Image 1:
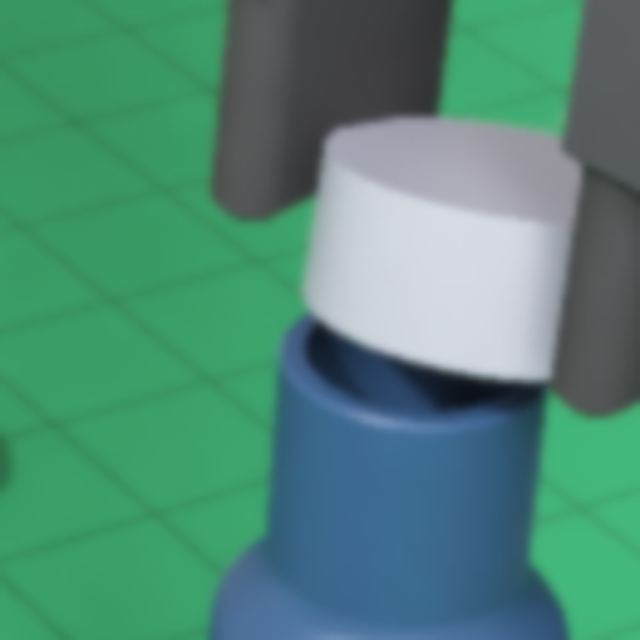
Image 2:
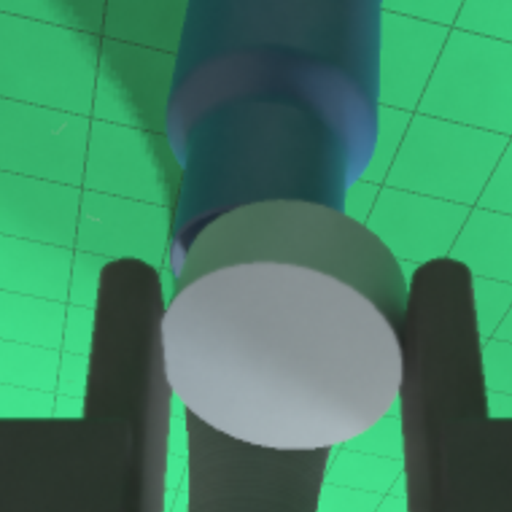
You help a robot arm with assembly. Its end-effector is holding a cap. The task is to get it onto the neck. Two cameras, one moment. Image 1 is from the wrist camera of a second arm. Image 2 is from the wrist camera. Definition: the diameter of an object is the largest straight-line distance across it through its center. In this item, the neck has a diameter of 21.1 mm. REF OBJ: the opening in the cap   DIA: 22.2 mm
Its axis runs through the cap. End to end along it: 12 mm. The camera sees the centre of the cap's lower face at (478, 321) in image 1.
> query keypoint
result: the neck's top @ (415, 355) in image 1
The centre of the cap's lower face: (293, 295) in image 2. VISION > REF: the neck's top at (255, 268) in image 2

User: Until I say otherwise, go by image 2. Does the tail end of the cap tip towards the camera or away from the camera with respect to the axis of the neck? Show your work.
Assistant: Leading end at (293, 295)
10 mm back along its center line: (281, 350)
If it were straight, that would be at (288, 363)
The difference has a component of 10.5 px towards the camera
At about 5.34 px/mm, that's 10.5 / 5.34 = 2.0 mm
Its tail end leans asin(2.0 / 10) = 12° that way, so its leading end points away from the camera
Answer: Towards
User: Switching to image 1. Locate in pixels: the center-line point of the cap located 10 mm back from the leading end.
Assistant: (499, 196)
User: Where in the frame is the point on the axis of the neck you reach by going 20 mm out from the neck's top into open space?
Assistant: (436, 124)
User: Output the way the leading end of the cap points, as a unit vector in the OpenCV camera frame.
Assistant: [-0.13, 0.96, 0.26]
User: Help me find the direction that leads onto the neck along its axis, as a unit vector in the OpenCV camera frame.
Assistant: [-0.05, 0.89, 0.45]
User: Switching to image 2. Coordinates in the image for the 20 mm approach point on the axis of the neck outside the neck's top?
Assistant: (239, 402)
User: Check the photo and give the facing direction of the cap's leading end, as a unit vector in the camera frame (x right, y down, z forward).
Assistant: [0.14, -0.65, 0.74]
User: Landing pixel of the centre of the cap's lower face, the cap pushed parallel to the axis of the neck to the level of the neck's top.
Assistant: (296, 265)
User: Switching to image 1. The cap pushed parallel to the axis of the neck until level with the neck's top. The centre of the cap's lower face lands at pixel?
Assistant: (473, 376)
